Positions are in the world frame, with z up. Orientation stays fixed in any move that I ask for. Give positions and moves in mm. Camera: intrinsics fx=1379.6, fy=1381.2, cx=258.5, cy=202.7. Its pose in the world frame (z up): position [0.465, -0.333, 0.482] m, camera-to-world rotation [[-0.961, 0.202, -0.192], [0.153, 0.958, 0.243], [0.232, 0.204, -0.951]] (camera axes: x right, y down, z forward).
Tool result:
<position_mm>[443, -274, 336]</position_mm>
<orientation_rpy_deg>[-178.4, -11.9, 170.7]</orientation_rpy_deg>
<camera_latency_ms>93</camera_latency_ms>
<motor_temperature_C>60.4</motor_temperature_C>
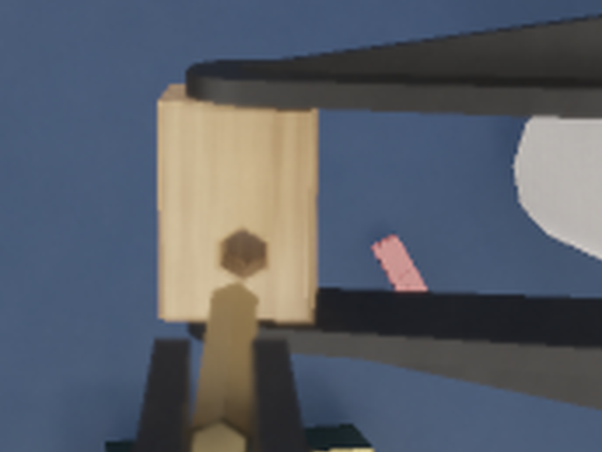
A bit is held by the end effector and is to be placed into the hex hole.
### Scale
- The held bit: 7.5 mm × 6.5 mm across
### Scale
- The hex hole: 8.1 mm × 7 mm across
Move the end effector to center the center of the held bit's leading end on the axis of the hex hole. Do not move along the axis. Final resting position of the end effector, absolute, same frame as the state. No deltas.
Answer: [443, -276, 336]
